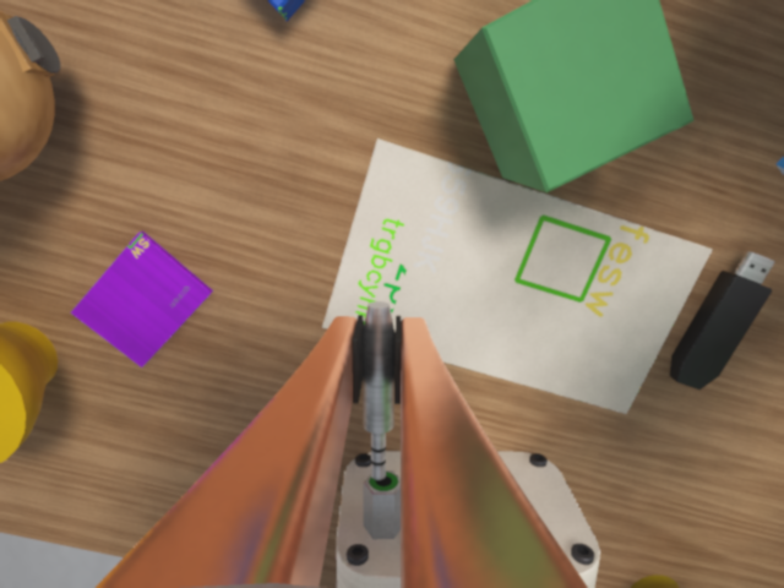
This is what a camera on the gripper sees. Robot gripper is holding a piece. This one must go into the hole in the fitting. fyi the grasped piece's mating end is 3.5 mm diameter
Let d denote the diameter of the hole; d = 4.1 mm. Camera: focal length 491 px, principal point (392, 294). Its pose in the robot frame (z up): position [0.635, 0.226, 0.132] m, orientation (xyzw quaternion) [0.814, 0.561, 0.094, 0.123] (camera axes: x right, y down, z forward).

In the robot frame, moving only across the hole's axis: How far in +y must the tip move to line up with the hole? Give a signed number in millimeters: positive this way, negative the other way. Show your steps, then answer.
Move right ≈ 1.3 mm, along [0.36, 0.93, 0.00]
Move away from the camera ≈ 2.2 mm, along [0.00, 0.00, -1.00]
y: 1.3 × 0.93 + 2.2 × 0.0 = 1.2 mm
Final answer: 1.2
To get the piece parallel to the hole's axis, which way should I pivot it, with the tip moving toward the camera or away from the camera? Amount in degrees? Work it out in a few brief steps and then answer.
Tip at (378, 476)
30 mm back along its center line: (378, 360)
If it were straight, that would be at (378, 361)
The difference has a component of 1.1 px away from the camera
At about 1.98 px/mm, that's 1.1 / 1.98 = 0.6 mm
Its back end leans asin(0.6 / 30) = 1° that way, so its tip points toward the camera
Final answer: away, 1 degree
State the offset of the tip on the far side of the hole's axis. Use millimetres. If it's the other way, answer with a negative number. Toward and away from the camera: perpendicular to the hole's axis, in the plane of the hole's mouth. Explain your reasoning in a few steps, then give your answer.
Tip at (378, 476), hole at (383, 481)
Gap along the axis ≈ 3.0 mm
Pushed straight in, it lands at (378, 487)
Its miss has a component of 6.1 px toward the camera
Scale that way ≈ 2.79 px/mm
Offset = 6.1 / 2.79 = 2.2 mm
Final answer: -2.2
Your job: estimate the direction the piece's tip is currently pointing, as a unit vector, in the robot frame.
[0.93, -0.36, 0.02]
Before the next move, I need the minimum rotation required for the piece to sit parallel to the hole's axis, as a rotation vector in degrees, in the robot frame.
[0, 1, 0]
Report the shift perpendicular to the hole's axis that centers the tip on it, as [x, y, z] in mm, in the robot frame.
[0.5, 1.2, -2.2]
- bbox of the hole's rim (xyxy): [375, 475, 391, 486]
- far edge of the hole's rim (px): (383, 475)
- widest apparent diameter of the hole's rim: 17 px
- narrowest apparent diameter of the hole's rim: 11 px
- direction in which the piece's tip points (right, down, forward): [-0.01, 0.96, 0.29]
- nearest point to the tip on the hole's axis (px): (383, 470)
